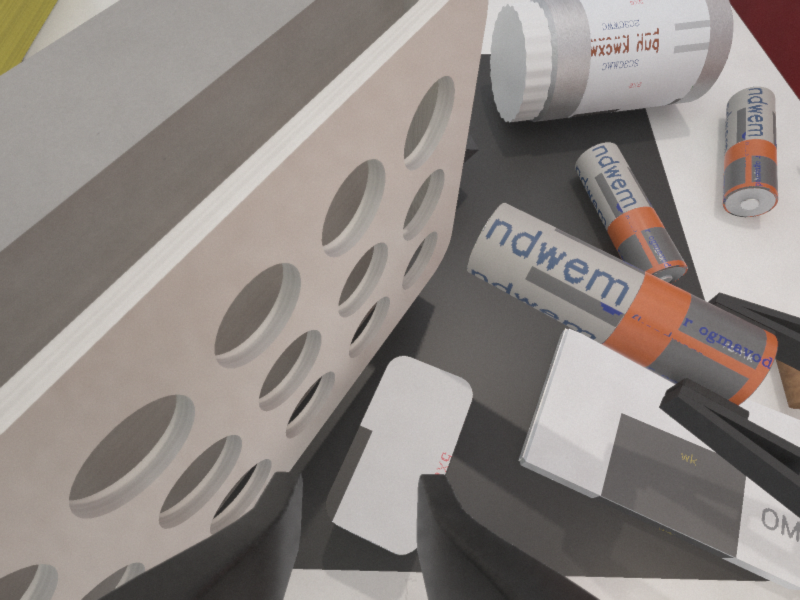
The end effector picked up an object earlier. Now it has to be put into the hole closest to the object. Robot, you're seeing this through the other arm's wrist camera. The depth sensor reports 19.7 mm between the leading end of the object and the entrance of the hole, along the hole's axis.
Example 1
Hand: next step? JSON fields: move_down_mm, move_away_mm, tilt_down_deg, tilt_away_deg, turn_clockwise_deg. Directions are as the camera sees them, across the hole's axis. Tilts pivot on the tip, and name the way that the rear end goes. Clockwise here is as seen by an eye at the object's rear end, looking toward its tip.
{"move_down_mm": 0.0, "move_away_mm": 0.0, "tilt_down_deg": 0, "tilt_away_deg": 0, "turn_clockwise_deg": 0}
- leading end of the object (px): [485, 237]
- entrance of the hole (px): [424, 205]
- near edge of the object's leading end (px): [479, 234]
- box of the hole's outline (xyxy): [403, 169, 444, 240]
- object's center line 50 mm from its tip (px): [664, 329]
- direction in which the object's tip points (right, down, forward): [-0.83, -0.49, 0.26]
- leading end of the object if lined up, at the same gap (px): [485, 237]
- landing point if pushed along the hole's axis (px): [424, 205]
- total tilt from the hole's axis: 0°
